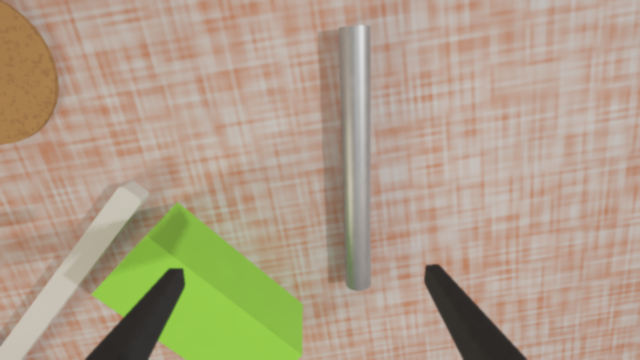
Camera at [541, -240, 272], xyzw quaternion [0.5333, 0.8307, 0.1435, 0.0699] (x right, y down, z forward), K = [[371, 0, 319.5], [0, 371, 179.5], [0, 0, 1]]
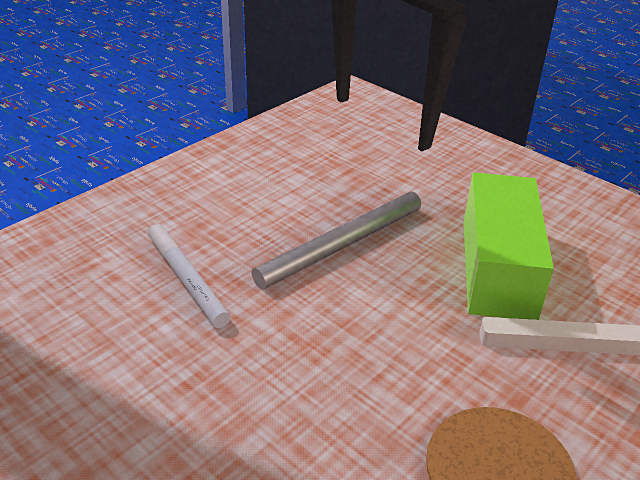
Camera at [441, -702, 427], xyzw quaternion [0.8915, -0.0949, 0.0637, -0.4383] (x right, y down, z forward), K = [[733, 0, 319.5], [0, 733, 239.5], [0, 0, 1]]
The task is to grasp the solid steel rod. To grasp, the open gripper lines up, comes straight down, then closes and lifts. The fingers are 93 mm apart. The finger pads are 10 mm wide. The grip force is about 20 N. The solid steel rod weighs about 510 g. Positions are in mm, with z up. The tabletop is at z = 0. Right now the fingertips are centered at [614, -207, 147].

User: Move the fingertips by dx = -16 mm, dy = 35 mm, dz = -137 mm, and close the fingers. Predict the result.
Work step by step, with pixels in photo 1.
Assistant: Open fingertips: [294, 171] and [419, 171]
Their height above the table: 9 mm
Way in: clear.
The fingers overlap it by 11 mm from their tips.
Width at the pads: 20 mm
Once gripped, the pads press on it head-on.
Weight: about 510 g
Center of mass: [356, 169], 2 mm horizontally from the middle of where it's gripped
The pads can hold that.
Answer: It's held firmly, and lifts cleanly.
